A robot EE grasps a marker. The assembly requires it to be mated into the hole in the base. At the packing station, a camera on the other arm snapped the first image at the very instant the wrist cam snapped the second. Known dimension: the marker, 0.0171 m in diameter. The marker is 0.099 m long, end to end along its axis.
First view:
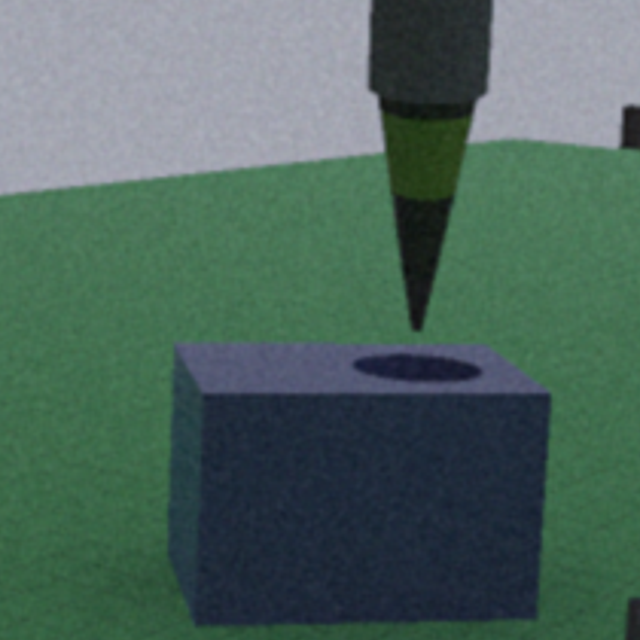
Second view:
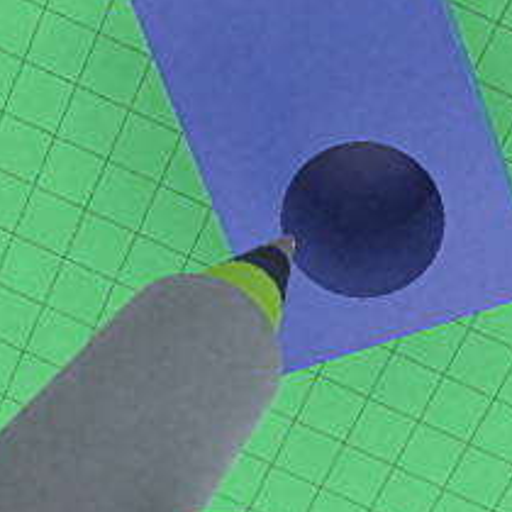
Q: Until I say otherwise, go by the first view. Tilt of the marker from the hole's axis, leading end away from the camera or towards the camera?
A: Away

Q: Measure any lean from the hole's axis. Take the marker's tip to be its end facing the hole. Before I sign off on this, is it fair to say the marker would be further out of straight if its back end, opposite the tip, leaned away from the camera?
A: No

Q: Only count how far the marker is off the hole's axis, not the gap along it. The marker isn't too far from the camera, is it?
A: No, it isn't.

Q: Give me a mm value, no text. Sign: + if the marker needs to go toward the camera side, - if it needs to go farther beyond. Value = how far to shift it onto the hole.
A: -8.5
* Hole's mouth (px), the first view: (417, 368)
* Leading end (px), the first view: (416, 330)
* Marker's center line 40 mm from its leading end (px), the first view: (429, 62)
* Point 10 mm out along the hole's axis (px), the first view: (420, 303)
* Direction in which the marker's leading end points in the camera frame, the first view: [-0.02, 0.94, 0.33]
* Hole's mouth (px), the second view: (362, 221)
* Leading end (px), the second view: (287, 241)
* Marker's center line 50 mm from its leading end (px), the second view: (151, 413)
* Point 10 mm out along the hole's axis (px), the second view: (359, 246)
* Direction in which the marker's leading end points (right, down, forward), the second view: [0.28, -0.30, 0.91]
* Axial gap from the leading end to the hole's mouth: 7.5 mm
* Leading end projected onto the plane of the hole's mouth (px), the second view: (292, 223)
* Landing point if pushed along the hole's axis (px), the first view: (413, 380)
